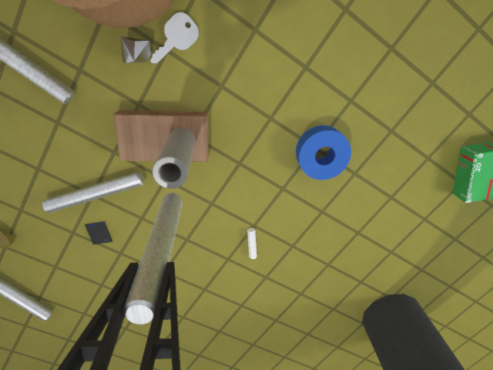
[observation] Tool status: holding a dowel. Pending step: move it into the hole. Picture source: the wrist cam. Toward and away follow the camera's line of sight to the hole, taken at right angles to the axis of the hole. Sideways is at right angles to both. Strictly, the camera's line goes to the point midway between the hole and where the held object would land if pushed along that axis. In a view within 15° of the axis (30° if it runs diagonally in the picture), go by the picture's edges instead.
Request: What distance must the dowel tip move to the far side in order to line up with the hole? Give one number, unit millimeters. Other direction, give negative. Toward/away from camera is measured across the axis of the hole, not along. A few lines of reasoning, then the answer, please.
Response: Tip at (172, 200), hole at (170, 173)
Gap along the axis ≈ 3.5 mm
Pushed straight in, it lands at (173, 198)
Its miss has a component of 22.6 px to the far side
Scale that way ≈ 1.41 px/mm
Offset = 22.6 / 1.41 = 16.0 mm
=> -16.0
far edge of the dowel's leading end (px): (170, 207)
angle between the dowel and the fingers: 0 deg
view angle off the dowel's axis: 30 deg
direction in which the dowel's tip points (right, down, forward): [-0.06, -0.44, 0.89]
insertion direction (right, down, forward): [-0.06, -0.44, 0.89]
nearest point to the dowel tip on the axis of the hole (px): (169, 175)
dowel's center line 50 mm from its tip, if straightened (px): (158, 250)
